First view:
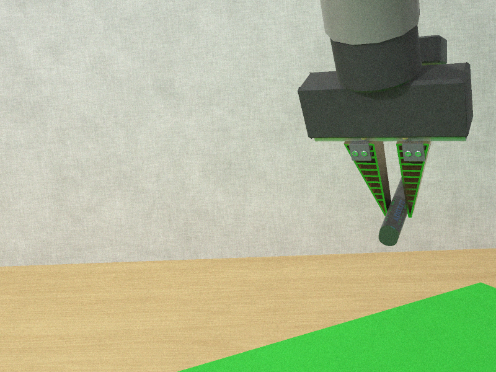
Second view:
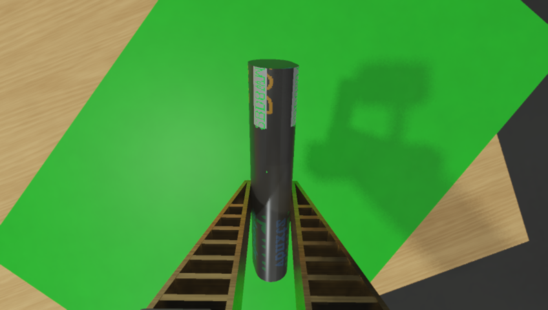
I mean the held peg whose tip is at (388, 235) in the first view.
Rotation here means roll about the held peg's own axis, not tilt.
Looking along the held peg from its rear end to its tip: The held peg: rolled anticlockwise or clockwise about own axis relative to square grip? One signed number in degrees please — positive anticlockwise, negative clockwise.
17

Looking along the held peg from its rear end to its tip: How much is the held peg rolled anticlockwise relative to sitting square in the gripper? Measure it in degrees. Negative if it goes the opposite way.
17
